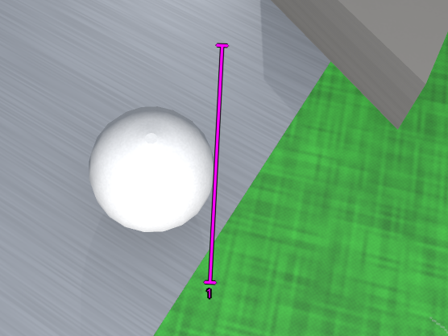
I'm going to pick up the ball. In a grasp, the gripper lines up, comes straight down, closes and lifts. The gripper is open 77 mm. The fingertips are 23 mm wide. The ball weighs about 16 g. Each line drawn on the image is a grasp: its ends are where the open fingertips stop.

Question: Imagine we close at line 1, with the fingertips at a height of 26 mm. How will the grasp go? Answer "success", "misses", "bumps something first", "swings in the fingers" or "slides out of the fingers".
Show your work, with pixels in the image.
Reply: Open fingertips: (210, 282) and (222, 45)
Way in: clear.
The fingers overlap it by 10 mm from their tips.
They meet a corner or a slope.
That's too steep for friction to hold.
Answer: slides out of the fingers
